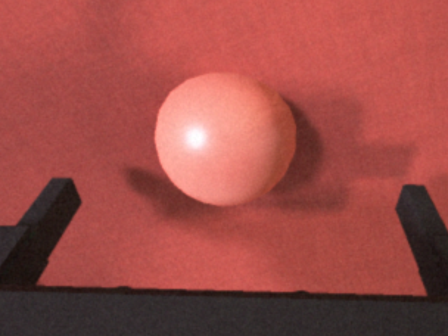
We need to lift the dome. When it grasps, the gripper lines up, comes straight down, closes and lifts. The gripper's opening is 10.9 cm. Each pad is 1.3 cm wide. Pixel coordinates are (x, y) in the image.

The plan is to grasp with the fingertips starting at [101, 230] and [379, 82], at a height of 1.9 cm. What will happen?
It slips out of the fingers as they lift.
